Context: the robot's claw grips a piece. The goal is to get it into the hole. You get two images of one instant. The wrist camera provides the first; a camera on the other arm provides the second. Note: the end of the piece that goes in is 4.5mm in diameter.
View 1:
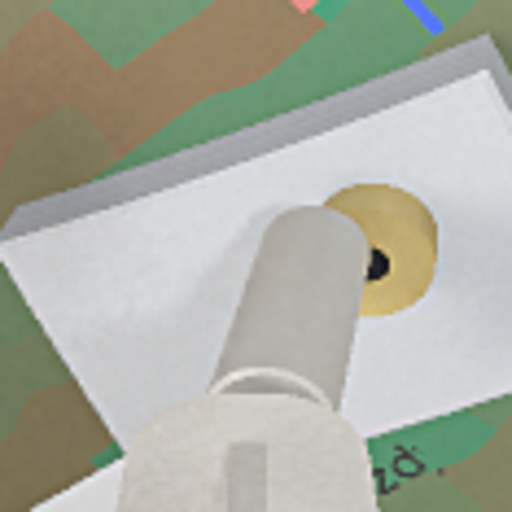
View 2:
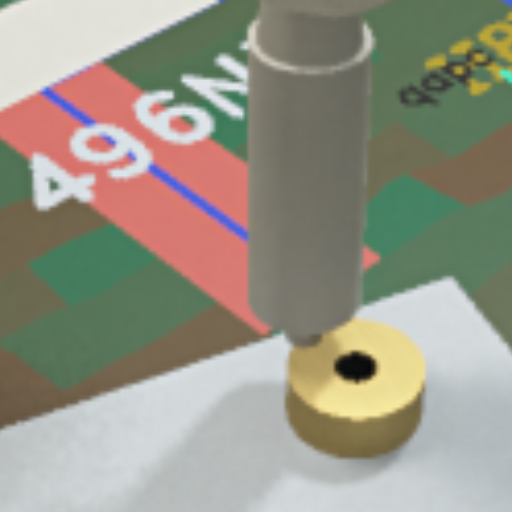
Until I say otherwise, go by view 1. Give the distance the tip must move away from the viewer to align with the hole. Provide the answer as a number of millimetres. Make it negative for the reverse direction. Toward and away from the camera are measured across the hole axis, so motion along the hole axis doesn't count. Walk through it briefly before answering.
View 1: tip at (320, 230), hole at (369, 264)
View 2: tip at (303, 336), hole at (356, 367)
Let g be the gap along the axis, d the offset away from view 1's camera, and s the offset to the right in view 1
s ≈ -6.7 mm
In view 1 it looks -3.3 mm out along the axis: 0.54 g + 0.84 d + 0.03 s = -3.3
In view 2 it looks 3.4 mm out along the axis: 0.7 g - 0.71 d - 0.06 s = 3.4
Solving: g = 0.3 mm, d = -3.9 mm
Answer: +3.9
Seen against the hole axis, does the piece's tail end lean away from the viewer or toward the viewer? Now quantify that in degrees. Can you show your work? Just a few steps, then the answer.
Tip at (320, 230)
30 mm back along its center line: (285, 359)
If it were straight, that would be at (285, 370)
The difference has a component of 10.5 px toward the viewer
At about 7.35 px/mm, that's 10.5 / 7.35 = 1.4 mm
Its tail end leans asin(1.4 / 30) = 3° that way, so its tip points away from the viewer
Answer: 3° toward
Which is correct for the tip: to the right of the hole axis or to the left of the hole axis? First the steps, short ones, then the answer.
Tip at (320, 230), hole at (369, 264)
Gap along the axis ≈ 0.3 mm
Pushed straight in, it lands at (320, 229)
Its miss has a component of 55.2 px to the left
Scale that way ≈ 8.21 px/mm
Offset = 55.2 / 8.21 = 6.7 mm
Answer: Left
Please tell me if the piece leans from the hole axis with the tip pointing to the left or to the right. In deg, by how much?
1° right
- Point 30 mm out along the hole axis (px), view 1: (343, 408)
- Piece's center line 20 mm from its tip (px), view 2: (306, 201)
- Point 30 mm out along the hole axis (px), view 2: (366, 168)
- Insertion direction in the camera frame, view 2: [-0.09, 0.73, 0.67]
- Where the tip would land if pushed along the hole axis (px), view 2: (303, 337)
